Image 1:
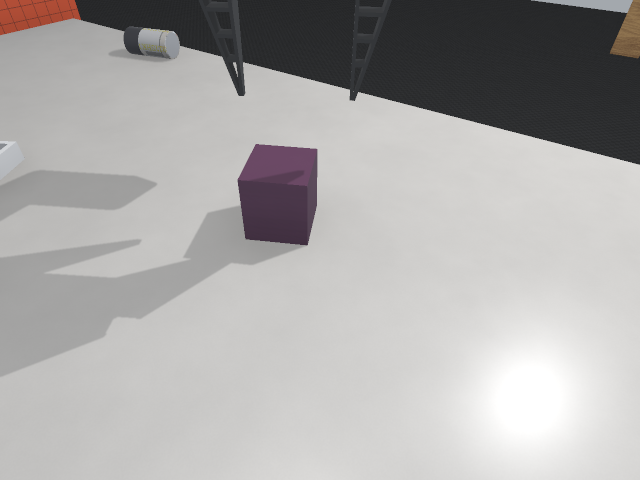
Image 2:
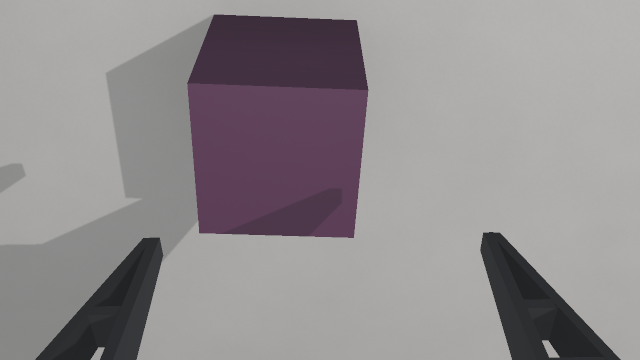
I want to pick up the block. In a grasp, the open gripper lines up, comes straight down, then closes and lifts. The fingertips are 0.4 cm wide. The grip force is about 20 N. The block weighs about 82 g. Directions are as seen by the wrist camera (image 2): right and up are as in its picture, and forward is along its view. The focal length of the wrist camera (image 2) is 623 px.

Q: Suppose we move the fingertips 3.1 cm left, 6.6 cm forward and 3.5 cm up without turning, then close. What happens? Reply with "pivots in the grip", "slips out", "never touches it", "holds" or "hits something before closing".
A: hits something before closing
